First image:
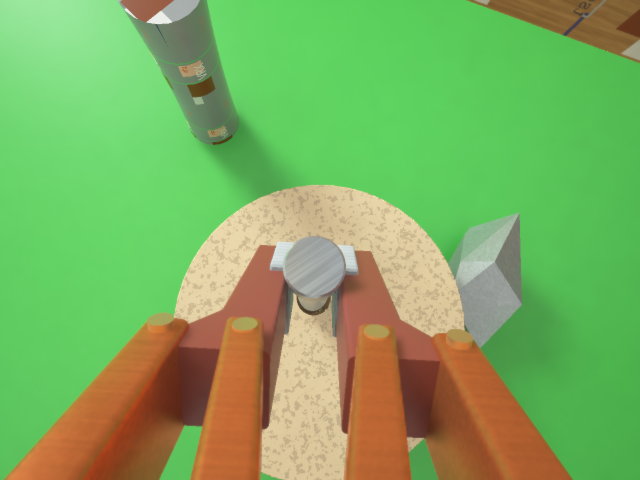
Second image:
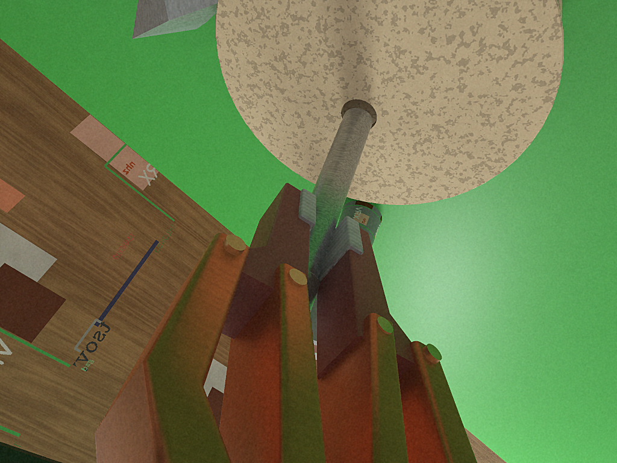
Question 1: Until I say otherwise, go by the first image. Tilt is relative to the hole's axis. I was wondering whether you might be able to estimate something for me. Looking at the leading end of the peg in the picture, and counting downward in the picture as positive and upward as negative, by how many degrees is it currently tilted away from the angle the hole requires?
+4°
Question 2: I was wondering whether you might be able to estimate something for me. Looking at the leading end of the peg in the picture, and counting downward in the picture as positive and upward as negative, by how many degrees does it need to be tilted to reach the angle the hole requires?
-4°
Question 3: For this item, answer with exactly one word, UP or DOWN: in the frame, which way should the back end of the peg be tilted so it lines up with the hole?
DOWN
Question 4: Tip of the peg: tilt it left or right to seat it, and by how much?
Left by 3°
